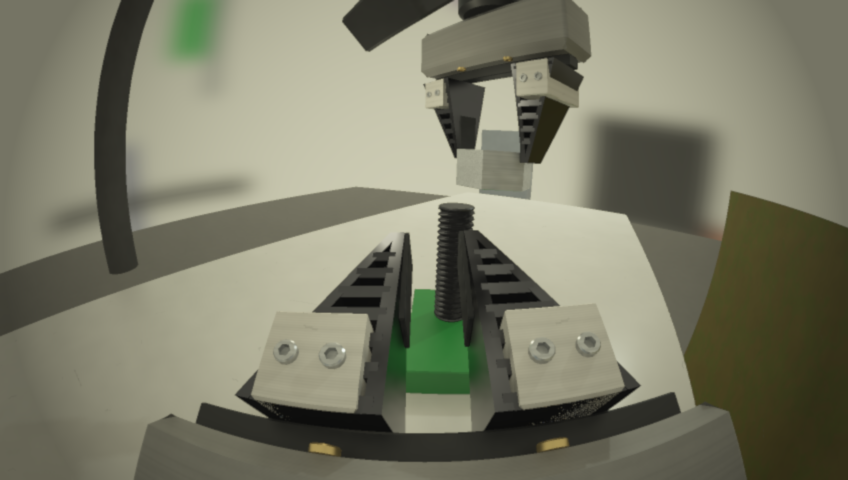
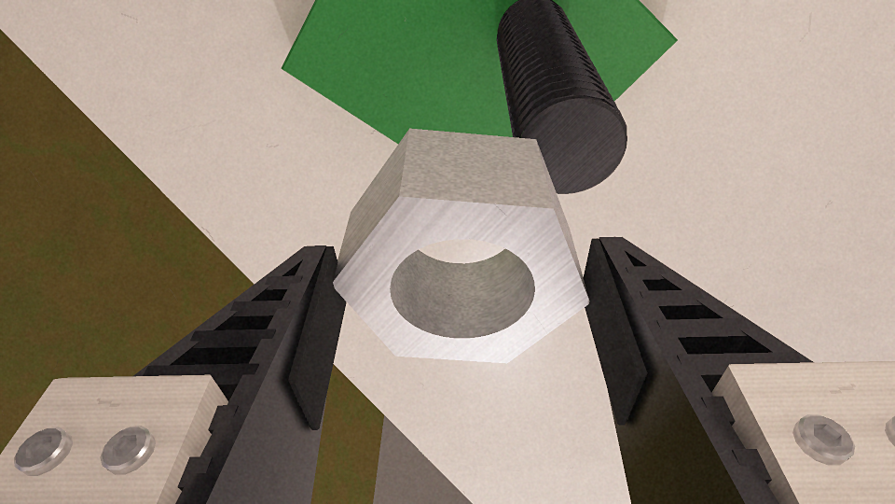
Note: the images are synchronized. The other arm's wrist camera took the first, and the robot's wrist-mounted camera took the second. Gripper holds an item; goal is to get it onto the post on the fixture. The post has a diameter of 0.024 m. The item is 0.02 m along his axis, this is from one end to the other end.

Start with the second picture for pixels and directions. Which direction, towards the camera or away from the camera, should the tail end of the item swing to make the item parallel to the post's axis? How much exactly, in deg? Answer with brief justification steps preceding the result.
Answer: Leading end at (461, 219)
20 mm back along its center line: (462, 292)
If it were straight, that would be at (461, 291)
The difference has a component of 0.4 px away from the camera
At about 4.12 px/mm, that's 0.4 / 4.12 = 0.1 mm
Its tail end leans asin(0.1 / 20) = 0° that way
So: 0°

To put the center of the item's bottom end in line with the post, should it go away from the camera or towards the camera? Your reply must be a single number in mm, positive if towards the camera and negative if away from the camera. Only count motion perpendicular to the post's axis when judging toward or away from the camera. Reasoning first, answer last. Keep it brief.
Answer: The second picture: leading end at (461, 219), post at (572, 151)
The first picture: leading end at (494, 186), post at (456, 205)
Let g be the gap along the axis, d the offset away from the second picture's camera, and s the offset to the right in the second picture
s ≈ -24.6 mm
In the second picture it looks 4.7 mm out along the axis: 0.54 g + 0.82 d + 0.18 s = 4.7
In the first picture it looks 12.2 mm out along the axis: 0.99 g + 0.14 d + 0.1 s = 12.2
Solving: g = 14.6 mm, d = 1.5 mm
So: +1.5
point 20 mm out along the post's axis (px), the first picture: (458, 173)
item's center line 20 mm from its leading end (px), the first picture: (495, 151)
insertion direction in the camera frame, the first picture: [-0.02, 0.96, 0.29]
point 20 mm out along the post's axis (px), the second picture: (591, 207)
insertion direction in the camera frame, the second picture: [0.02, -0.67, 0.74]
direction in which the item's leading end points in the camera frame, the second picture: [0.02, -0.68, 0.74]
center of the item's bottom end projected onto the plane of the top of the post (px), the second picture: (461, 179)
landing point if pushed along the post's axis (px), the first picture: (492, 211)

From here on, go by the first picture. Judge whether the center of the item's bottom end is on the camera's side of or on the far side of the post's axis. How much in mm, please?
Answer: camera's side, 11.6 mm

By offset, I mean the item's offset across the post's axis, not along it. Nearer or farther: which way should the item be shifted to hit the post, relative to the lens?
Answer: Farther

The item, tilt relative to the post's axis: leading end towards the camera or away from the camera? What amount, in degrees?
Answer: 0°

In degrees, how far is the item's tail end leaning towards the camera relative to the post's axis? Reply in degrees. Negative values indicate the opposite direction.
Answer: 0
